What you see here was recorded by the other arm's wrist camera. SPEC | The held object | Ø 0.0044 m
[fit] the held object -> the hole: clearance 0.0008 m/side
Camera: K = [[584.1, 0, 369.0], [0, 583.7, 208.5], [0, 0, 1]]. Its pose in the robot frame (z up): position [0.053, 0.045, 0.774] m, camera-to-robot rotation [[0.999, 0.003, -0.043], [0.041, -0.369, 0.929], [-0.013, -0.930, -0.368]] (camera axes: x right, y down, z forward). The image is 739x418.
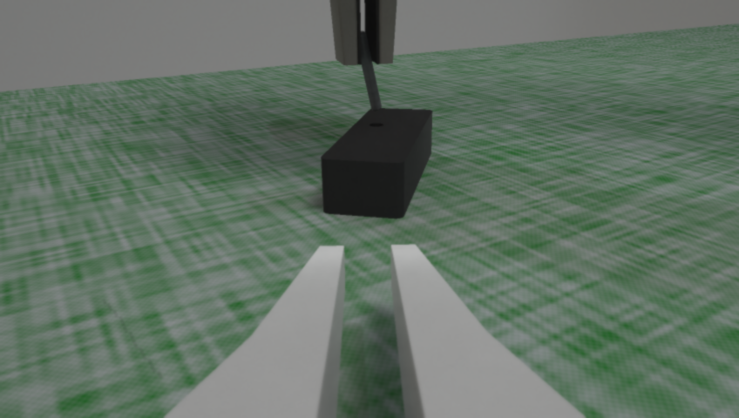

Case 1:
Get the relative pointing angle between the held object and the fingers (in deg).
14

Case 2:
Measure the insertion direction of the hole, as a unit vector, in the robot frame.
[0.00, 0.00, -1.00]

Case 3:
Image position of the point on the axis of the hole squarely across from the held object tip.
(376, 109)

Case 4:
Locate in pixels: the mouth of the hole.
(376, 124)

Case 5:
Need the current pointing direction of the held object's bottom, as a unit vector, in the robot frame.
[0.19, 0.14, -0.97]

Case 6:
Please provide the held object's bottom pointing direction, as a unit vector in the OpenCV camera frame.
[0.21, 0.85, 0.48]

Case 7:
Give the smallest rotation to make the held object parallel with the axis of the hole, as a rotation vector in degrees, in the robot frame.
[-8, 11, 0]

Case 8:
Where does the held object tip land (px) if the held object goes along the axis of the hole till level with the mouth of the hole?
(377, 124)

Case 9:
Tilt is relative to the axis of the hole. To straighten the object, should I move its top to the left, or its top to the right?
Top to the right

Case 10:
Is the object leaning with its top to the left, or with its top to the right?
Top to the left

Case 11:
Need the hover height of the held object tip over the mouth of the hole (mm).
6.2

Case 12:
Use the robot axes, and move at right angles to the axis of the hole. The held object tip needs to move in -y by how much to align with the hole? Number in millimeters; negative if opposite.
0.5

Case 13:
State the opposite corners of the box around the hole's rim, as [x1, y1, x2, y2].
[368, 123, 383, 126]

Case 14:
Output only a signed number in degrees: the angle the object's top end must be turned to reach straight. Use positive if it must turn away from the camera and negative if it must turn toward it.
8

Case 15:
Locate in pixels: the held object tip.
(376, 109)

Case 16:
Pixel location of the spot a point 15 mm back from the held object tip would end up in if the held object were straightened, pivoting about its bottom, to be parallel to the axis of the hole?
(376, 71)
